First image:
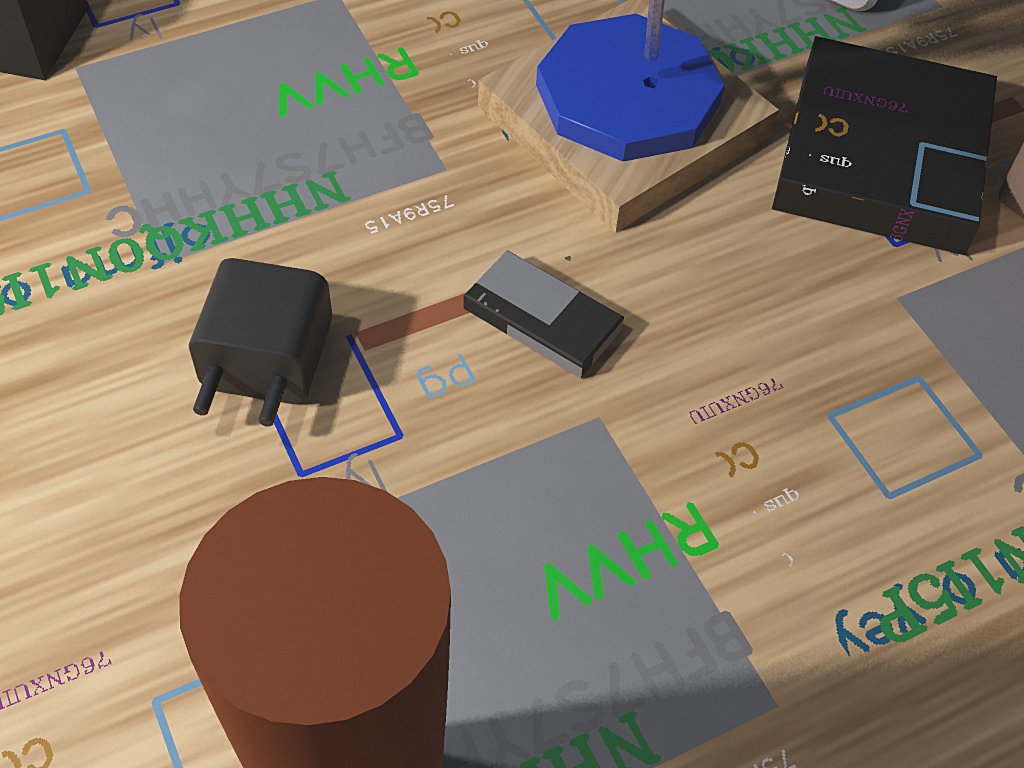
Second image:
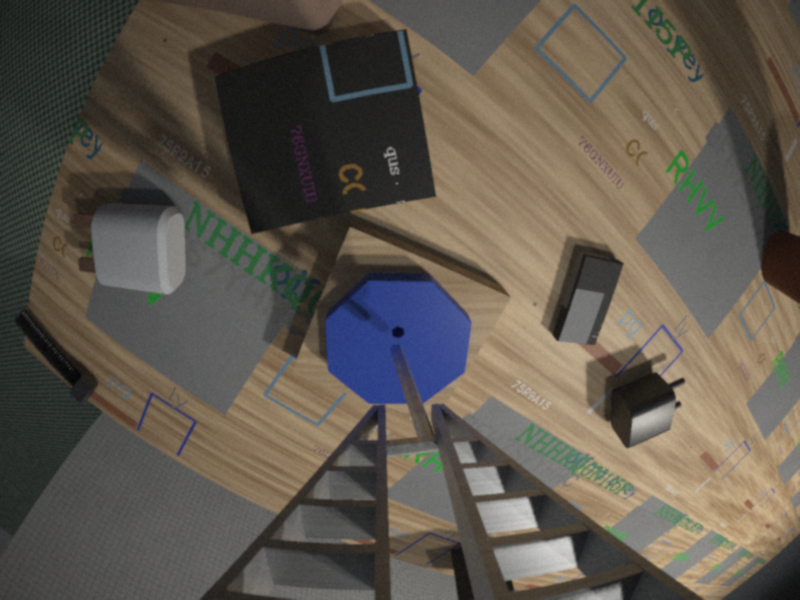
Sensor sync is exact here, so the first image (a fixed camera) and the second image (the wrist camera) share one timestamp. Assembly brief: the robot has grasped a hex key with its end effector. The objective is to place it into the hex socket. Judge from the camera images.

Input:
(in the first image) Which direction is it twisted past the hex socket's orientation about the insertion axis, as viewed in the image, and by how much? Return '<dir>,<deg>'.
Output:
counterclockwise,24
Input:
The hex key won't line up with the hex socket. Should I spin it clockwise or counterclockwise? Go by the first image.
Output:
Spin it 24° clockwise.
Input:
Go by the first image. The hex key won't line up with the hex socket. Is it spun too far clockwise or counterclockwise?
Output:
It's spun 24° too far counterclockwise.
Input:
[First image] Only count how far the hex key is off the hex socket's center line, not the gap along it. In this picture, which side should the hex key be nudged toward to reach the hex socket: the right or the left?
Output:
It should be nudged toward the right.
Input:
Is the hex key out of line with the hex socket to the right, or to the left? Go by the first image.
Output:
left
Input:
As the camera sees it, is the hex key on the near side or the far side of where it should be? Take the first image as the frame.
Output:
the far side
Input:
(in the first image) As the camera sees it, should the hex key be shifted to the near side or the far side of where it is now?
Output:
the near side
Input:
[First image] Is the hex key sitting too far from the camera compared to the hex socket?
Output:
Yes
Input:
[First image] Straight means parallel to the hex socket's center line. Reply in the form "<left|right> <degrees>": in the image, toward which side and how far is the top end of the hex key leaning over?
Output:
left 2
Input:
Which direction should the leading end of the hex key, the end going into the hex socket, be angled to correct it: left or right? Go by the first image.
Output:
left
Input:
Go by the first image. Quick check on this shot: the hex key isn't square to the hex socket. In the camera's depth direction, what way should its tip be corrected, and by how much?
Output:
Toward the camera, 8°
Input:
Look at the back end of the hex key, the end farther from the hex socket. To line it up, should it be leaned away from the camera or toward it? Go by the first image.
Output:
Away
